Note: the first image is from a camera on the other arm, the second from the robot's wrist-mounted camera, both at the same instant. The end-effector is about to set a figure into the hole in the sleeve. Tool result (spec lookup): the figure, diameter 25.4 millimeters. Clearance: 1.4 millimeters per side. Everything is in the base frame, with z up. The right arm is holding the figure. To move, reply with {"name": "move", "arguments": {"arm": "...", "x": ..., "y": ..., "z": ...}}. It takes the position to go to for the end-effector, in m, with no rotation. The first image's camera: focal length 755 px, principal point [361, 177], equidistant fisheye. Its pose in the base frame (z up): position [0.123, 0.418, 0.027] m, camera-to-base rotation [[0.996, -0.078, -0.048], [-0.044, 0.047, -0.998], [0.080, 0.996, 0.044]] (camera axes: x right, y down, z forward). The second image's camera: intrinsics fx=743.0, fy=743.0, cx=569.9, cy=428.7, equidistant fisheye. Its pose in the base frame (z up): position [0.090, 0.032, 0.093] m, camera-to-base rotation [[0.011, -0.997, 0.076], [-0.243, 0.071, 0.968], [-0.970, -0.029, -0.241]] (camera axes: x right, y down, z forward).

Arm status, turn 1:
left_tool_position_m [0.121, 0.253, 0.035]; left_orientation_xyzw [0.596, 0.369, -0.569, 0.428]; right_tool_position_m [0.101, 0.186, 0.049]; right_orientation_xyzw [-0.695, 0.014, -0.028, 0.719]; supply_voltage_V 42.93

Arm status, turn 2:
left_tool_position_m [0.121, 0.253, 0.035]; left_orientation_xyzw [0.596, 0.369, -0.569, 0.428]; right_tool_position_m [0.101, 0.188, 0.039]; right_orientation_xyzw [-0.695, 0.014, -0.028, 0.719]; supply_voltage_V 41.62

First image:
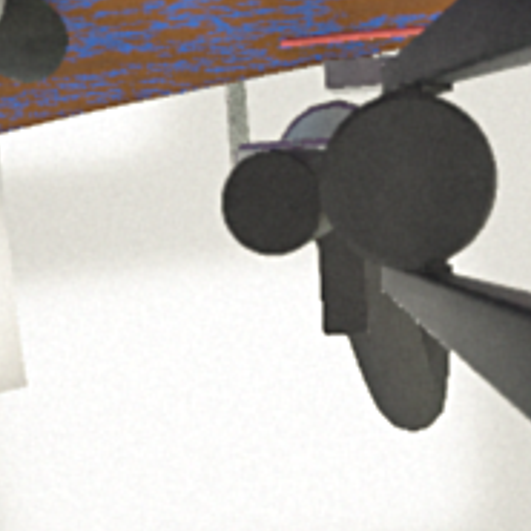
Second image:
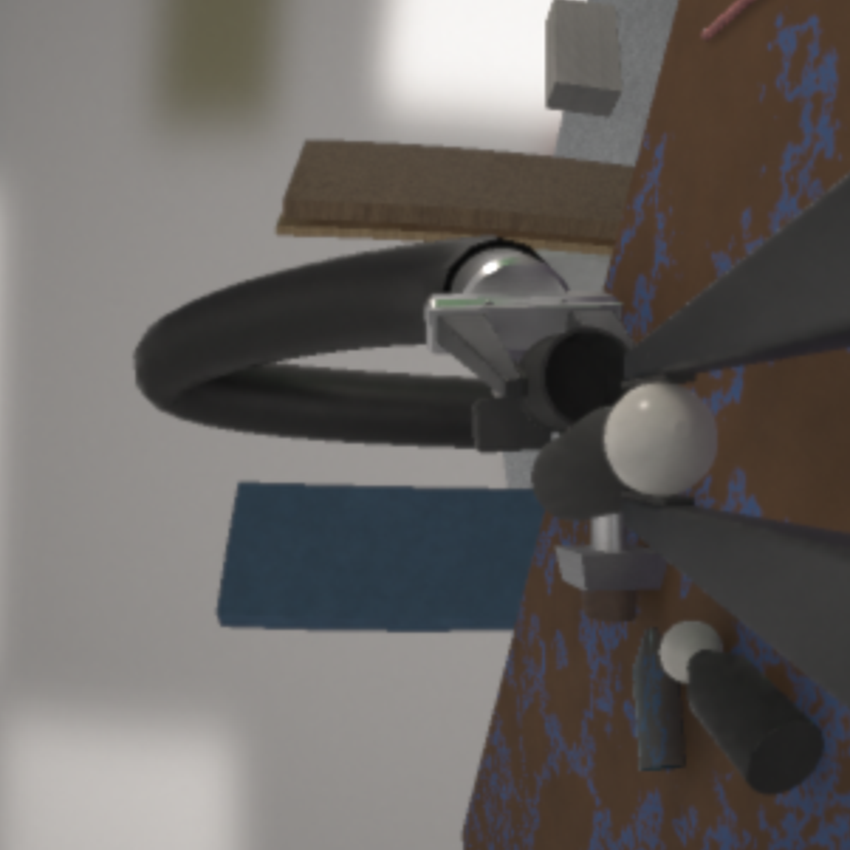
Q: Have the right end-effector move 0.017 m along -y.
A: {"name": "move", "arguments": {"arm": "right", "x": 0.101, "y": 0.171, "z": 0.039}}
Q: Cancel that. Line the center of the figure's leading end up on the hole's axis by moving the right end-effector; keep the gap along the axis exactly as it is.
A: {"name": "move", "arguments": {"arm": "right", "x": 0.131, "y": 0.186, "z": 0.033}}
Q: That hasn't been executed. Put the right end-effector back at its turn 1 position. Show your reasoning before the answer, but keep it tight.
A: Now at [0.101, 0.188, 0.039]
Move by [0.000, -0.002, 0.010]
x: 0.101 + 0.000 = 0.101
y: 0.188 - 0.002 = 0.186
z: 0.039 + 0.010 = 0.049
Answer: {"name": "move", "arguments": {"arm": "right", "x": 0.101, "y": 0.186, "z": 0.049}}
